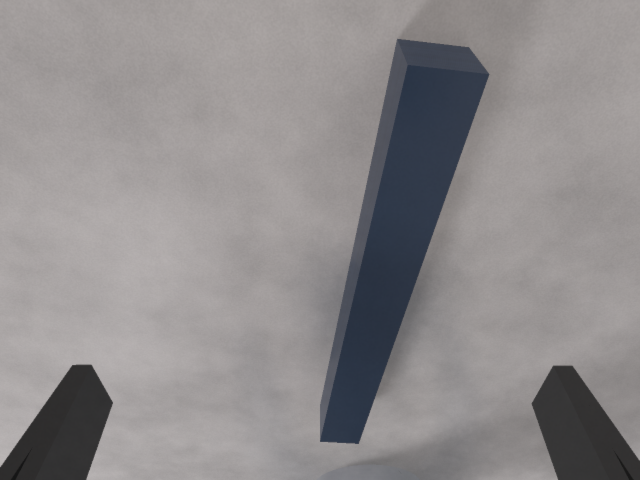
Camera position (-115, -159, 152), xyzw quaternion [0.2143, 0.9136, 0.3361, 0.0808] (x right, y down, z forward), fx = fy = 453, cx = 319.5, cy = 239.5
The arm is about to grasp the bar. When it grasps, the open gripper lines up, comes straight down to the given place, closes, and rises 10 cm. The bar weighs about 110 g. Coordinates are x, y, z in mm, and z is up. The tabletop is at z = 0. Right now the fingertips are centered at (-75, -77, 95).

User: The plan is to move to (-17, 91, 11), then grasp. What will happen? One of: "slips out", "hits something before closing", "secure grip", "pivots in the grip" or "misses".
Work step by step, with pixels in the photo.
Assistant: Open fingertips: (278, 421) and (438, 421)
Their height above the table: 11 mm
Way in: clear.
The fingers overlap it by 12 mm from their tips.
Width at the pads: 23 mm
Once gripped, the pads press on it head-on.
Weight: about 110 g
Center of mass: (372, 303), 109 mm horizontally from the middle of where it's gripped
The pads can hold that.
Answer: secure grip
